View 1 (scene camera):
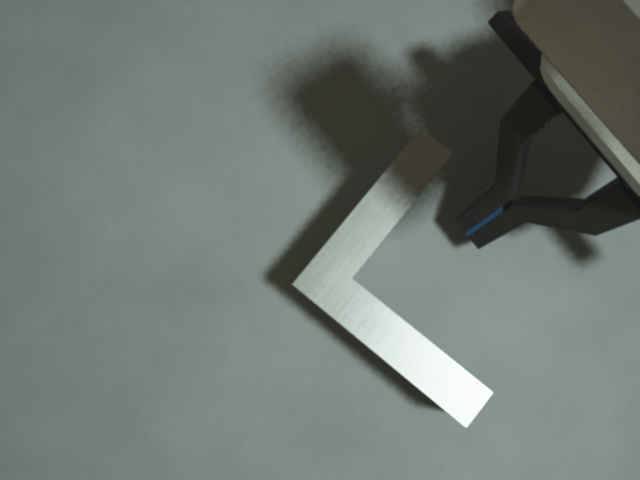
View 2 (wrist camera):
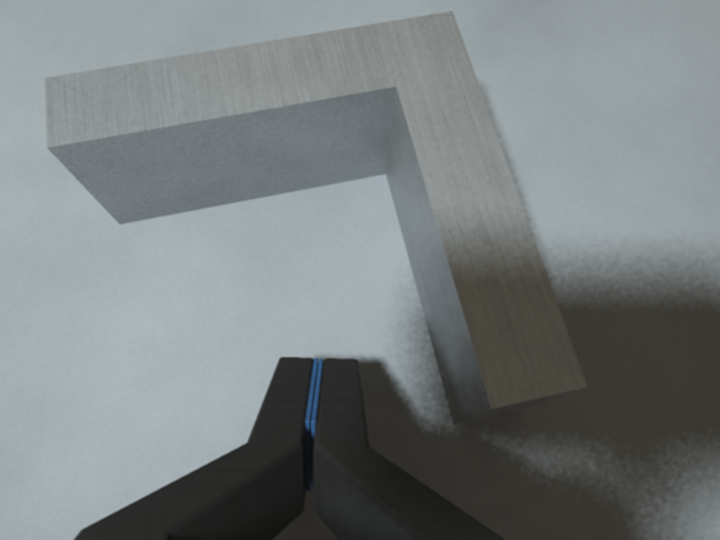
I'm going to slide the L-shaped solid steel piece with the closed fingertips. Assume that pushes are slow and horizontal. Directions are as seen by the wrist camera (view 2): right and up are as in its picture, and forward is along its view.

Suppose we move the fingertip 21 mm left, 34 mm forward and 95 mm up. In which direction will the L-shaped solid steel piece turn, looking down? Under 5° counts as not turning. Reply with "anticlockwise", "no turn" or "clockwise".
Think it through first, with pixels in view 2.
The push goes from (318, 390) to (251, 8).
In view 2, it goes mostly up.
The center of mass is at (351, 179). Projected to the push's height, it's at (351, 193).
The push's line passes left of the center of mass.
Pushing up, left of the center of mass, turns it clockwise.
Answer: clockwise
